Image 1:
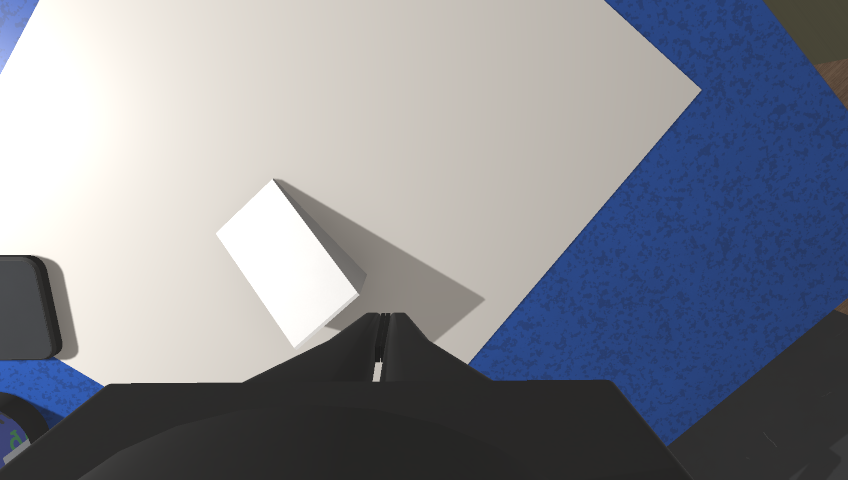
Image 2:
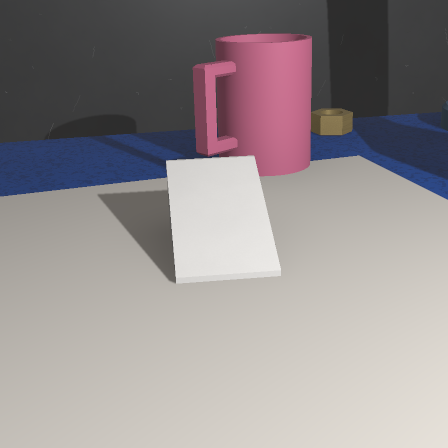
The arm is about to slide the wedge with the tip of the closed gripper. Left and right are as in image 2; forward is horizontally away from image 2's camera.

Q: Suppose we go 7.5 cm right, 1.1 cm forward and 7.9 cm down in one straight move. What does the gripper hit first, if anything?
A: Nothing
